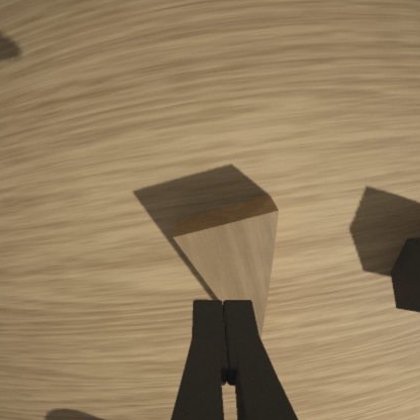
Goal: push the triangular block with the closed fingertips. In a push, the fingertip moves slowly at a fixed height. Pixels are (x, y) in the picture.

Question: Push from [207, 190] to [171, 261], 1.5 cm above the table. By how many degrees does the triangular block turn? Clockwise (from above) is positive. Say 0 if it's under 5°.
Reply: -33
